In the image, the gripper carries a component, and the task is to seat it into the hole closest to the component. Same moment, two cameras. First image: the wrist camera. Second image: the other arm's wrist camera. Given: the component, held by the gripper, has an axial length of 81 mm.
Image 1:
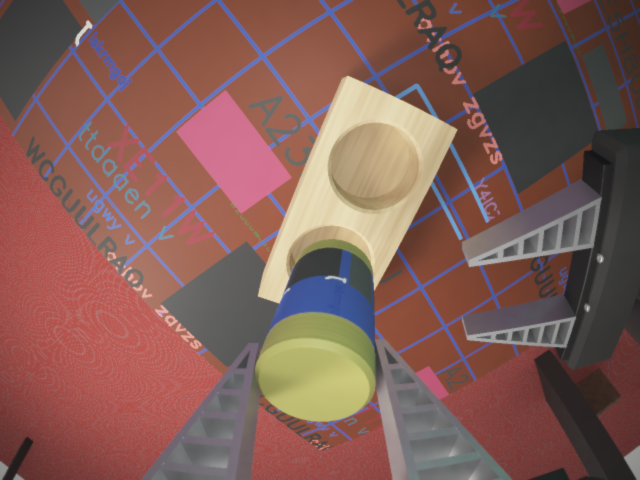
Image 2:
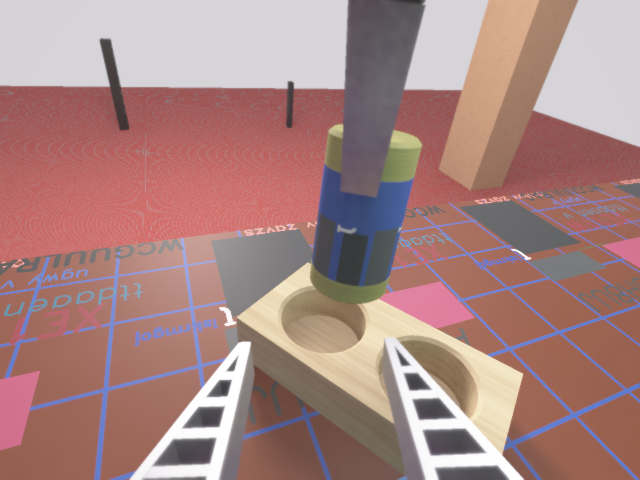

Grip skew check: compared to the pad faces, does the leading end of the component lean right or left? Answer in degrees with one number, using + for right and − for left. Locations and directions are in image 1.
8
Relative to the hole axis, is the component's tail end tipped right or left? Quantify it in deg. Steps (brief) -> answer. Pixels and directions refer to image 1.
Leading end at (333, 274)
50 mm back along its center line: (323, 333)
If it were straight, that would be at (340, 333)
The difference has a component of 17.5 px left
At about 2.44 px/mm, that's 17.5 / 2.44 = 7.2 mm
Its tail end leans asin(7.2 / 50) = 8° that way, so its leading end points right
=> left, 8°
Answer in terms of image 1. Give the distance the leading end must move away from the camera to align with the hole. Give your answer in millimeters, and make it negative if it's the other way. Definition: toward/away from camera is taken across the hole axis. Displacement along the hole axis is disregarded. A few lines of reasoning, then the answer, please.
Image 1: leading end at (333, 274), hole at (330, 265)
Image 2: leading end at (347, 282), hole at (324, 316)
Let g be the gap along the axis, d the offset away from image 1's camera, and s the offset to the right in image 1
s ≈ 1.0 mm
In image 1 it looks 4.8 mm out along the axis: 0.47 g + 0.88 d = 4.8
In image 2 it looks 19.5 mm out along the axis: 0.69 g - 0.72 s = 19.5
Solving: g = 29.3 mm, d = -10.2 mm
=> 10.2
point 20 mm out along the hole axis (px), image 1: (332, 281)
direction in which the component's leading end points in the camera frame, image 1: [0.12, -0.42, 0.90]
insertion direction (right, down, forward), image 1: [-0.03, -0.42, 0.91]
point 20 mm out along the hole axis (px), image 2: (327, 291)
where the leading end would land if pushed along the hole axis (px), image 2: (341, 319)
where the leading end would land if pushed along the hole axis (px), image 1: (330, 250)
